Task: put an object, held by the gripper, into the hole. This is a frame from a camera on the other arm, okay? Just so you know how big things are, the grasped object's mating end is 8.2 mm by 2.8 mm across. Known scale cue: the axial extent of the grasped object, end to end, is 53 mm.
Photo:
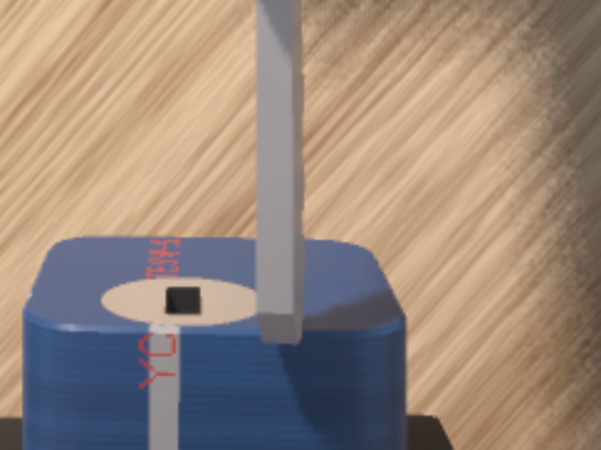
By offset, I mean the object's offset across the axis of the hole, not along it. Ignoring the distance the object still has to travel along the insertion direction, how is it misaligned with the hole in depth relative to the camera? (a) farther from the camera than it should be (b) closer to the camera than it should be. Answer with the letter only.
b
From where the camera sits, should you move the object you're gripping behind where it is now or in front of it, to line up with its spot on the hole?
Behind
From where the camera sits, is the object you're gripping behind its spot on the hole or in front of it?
In front
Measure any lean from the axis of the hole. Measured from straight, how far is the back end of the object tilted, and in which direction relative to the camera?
2°, away from the camera
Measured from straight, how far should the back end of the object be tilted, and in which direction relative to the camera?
2°, toward the camera
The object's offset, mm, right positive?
8.1 mm
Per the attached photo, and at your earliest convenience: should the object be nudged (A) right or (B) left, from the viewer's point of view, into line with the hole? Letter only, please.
B
